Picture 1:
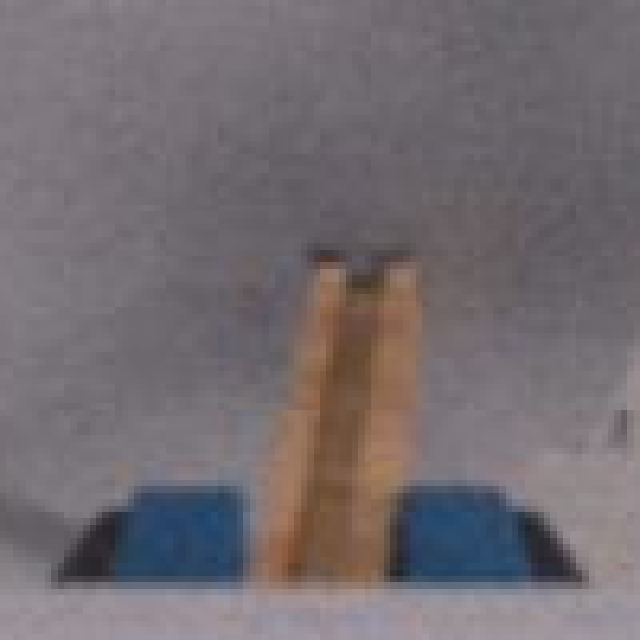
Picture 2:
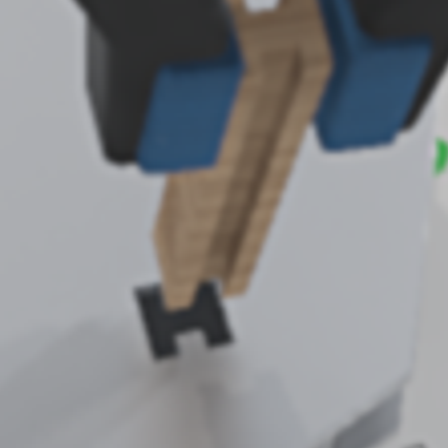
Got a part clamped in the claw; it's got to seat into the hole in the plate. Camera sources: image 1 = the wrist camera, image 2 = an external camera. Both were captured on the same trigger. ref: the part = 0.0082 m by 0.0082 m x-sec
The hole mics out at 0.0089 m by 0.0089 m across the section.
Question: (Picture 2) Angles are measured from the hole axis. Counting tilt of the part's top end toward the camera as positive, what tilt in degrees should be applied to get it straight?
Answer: -9°

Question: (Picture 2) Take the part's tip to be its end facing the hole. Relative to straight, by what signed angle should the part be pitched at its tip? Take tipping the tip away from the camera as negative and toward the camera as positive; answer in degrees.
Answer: +9°

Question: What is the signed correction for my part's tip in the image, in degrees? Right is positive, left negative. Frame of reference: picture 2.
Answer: 4°

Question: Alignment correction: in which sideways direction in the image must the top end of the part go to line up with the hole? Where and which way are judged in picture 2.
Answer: Left

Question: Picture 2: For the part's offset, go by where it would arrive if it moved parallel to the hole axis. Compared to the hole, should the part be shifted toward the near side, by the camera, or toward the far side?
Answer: Toward the near side, 1.1 mm.

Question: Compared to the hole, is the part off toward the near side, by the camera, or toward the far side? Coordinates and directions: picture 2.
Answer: Toward the far side, 1.1 mm.

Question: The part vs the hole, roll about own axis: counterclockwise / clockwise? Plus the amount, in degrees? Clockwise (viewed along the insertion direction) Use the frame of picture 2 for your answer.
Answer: 2 degrees clockwise

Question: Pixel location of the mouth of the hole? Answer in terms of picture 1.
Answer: (361, 299)

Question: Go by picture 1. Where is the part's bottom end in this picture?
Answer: (367, 310)

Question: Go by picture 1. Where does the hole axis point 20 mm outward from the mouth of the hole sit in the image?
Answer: (340, 344)

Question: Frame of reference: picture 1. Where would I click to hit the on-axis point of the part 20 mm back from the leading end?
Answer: (353, 402)

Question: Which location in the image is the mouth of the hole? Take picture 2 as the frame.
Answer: (183, 315)

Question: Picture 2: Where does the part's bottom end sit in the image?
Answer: (198, 264)

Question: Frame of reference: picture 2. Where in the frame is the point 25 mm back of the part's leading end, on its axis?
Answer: (226, 176)

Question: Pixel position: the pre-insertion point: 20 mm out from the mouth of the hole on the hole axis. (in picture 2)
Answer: (192, 222)

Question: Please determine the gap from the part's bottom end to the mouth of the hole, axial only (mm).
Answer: 9.3

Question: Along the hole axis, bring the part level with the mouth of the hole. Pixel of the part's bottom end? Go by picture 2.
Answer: (194, 307)

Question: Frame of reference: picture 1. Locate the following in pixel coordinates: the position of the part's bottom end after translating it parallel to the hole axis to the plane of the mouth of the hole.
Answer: (375, 291)
